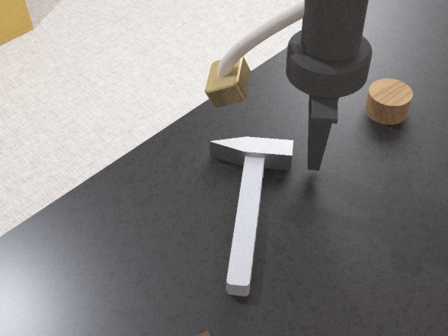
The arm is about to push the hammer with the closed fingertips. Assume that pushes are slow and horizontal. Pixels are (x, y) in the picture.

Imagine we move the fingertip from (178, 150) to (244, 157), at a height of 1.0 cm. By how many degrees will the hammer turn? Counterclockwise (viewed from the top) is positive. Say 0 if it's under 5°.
-9
